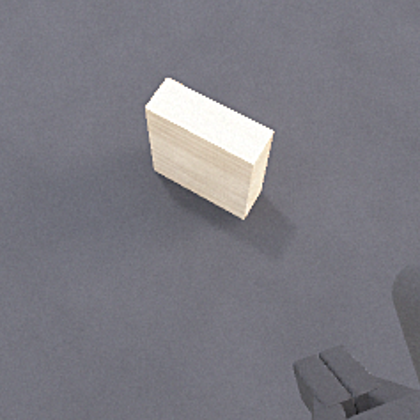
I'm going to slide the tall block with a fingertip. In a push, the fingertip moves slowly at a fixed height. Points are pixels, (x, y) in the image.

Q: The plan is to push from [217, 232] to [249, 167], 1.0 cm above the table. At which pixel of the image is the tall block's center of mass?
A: [207, 152]

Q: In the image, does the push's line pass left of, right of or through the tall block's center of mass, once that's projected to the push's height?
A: Right of it

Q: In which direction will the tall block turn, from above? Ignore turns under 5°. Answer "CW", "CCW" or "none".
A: CCW
